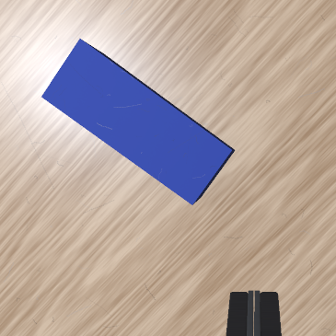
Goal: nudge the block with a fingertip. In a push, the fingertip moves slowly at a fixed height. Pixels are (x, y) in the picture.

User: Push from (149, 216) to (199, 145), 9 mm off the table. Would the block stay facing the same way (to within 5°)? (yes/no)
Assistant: no
